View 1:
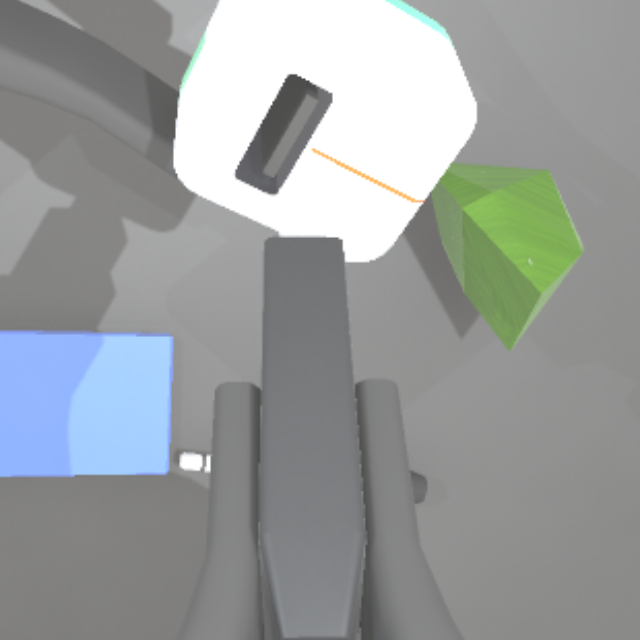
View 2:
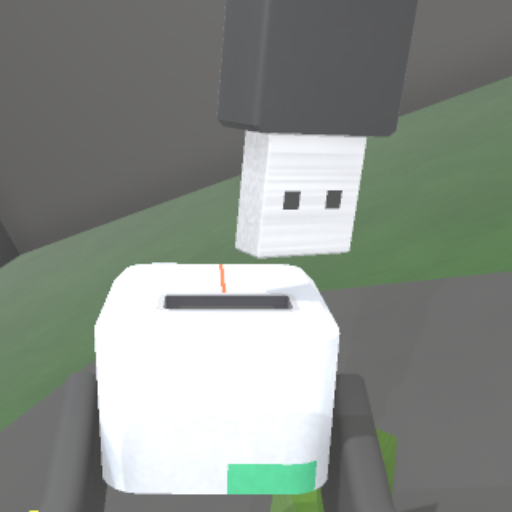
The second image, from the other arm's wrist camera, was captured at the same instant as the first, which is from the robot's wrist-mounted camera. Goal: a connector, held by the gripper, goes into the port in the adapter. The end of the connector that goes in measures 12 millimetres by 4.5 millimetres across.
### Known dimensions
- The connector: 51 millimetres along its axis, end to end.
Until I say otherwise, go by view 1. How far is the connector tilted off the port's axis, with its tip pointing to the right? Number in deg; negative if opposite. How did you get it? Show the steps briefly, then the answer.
Tip at (301, 234)
30 mm back along its center line: (307, 447)
If it were straight, that would be at (319, 432)
The difference has a component of 12.9 px to the left
At about 11.96 px/mm, that's 12.9 / 11.96 = 1.1 mm
Its rear end leans asin(1.1 / 30) = 2° that way, so its tip points to the right
Answer: 2

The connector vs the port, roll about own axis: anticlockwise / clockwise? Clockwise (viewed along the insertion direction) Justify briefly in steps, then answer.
Across its tip, its midline runs from (280, 235) to (322, 234)
Matched to the port, that would run from (282, 226) to (320, 243)
So it's rolled about 29° anticlockwise
Answer: Anticlockwise

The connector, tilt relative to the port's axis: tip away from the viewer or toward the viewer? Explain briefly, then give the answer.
If it were straight, the connector would be seen about 32° from end-on
It's seen about 36° from end-on
Its rear end leans 36 - 32 = 4° away from the viewer, so its tip points toward the viewer
Answer: Toward

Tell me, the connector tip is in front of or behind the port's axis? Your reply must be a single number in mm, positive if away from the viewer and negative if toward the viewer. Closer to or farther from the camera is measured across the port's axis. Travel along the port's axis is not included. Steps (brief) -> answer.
View 1: tip at (301, 234), port at (282, 137)
View 2: tip at (292, 251), port at (227, 302)
Let g be the gap along the axis, d the offset away from view 1's camera, and s the offset to the right in view 1
s ≈ 1.2 mm
In view 1 it looks 9.9 mm out along the axis: 0.45 g + 0.89 d - 0.01 s = 9.9
In view 2 it looks 5.5 mm out along the axis: 0.96 g + 0.16 d + 0.23 s = 5.5
Solving: g = 3.9 mm, d = 9.2 mm
Answer: 9.2
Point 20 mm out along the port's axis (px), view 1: (290, 246)
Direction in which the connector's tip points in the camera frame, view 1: [-0.02, -0.75, 0.67]
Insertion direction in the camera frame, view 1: [-0.05, -0.70, 0.71]
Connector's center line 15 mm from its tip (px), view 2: (311, 99)
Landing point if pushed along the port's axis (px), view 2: (290, 286)
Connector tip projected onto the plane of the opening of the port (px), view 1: (299, 215)

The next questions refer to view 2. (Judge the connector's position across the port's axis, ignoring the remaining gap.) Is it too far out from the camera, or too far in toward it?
Too far out from the camera, 6.5 mm.

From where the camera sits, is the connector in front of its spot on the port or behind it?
behind
